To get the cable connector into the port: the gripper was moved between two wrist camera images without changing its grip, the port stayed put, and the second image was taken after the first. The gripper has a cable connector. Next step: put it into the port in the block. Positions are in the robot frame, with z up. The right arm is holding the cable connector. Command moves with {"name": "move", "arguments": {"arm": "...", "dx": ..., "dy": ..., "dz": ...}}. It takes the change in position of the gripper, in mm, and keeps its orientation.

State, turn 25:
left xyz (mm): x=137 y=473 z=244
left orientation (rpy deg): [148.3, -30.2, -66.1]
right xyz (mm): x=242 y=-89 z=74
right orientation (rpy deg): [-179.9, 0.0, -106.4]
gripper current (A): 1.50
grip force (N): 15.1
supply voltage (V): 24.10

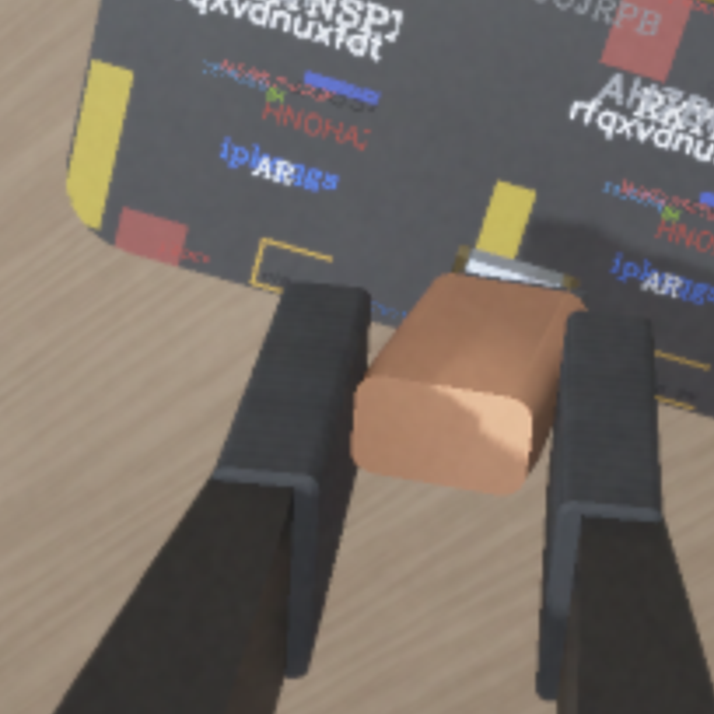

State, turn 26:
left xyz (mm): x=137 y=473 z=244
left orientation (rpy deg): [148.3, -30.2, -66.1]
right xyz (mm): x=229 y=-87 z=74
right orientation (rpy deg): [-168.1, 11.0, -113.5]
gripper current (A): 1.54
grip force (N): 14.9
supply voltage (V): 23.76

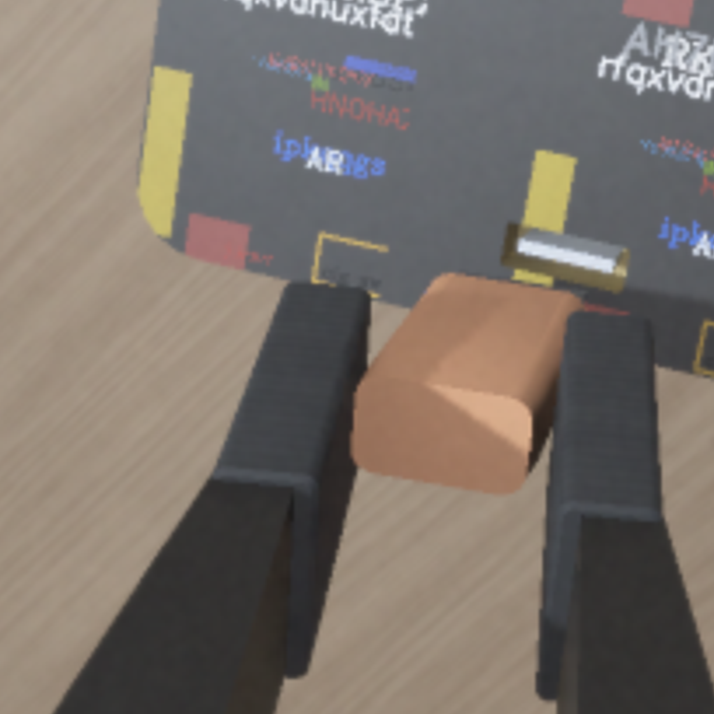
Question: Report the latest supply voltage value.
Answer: 23.76 V
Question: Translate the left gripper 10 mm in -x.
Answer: {"name": "move", "arguments": {"arm": "left", "dx": -10, "dy": 0, "dz": 0}}
